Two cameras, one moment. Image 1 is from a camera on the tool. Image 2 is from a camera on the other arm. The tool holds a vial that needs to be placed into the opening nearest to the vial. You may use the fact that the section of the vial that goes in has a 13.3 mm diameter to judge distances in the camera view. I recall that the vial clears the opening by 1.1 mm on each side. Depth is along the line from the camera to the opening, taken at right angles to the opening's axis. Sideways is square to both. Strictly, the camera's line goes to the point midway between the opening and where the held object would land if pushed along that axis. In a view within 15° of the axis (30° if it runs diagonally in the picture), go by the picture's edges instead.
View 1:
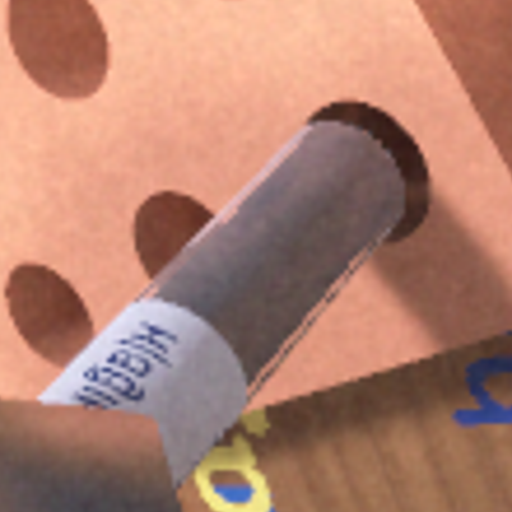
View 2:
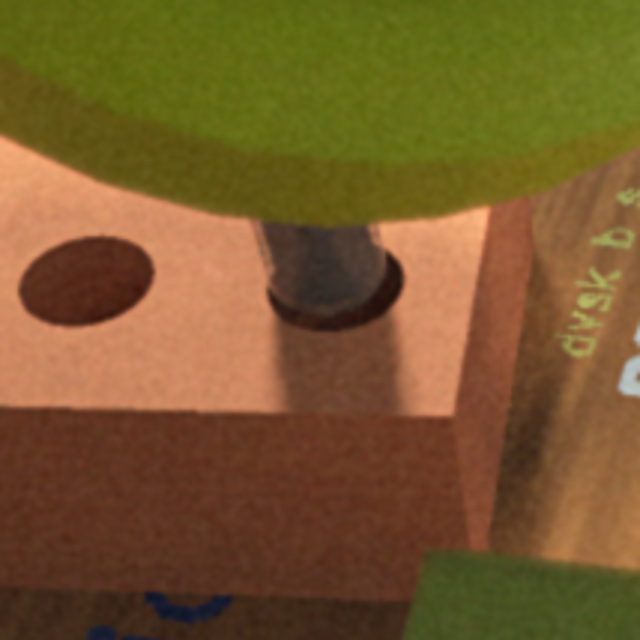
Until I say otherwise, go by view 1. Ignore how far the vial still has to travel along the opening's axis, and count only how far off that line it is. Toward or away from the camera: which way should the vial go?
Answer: Toward the camera
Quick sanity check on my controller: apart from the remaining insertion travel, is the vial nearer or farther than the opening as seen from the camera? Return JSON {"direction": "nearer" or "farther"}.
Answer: {"direction": "farther"}
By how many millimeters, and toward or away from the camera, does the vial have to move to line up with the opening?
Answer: 0.7 mm toward the camera.
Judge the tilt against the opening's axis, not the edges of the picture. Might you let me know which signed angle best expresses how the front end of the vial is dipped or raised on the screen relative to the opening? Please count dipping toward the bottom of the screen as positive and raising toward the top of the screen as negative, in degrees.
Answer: -8°
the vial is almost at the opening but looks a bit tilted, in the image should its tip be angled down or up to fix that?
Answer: its tip should be angled down.
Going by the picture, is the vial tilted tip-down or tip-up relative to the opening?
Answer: tip-up
